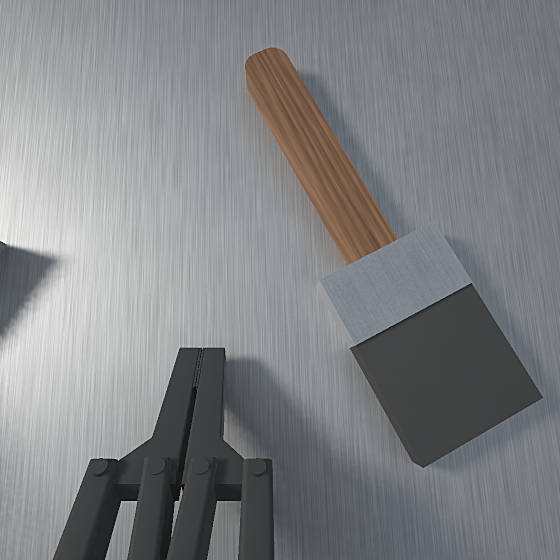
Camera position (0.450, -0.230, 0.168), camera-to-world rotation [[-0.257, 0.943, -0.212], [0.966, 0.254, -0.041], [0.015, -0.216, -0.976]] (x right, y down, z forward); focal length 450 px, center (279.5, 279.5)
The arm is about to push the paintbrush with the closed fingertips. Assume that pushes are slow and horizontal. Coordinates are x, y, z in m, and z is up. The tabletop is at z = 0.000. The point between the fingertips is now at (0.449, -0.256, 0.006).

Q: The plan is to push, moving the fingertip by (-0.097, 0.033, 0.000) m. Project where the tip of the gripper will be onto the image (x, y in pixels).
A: (353, 138)

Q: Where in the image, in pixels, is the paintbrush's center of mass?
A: (380, 265)

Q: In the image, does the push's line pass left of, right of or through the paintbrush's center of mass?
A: Left of it

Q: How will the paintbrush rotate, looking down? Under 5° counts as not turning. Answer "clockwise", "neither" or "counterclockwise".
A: clockwise
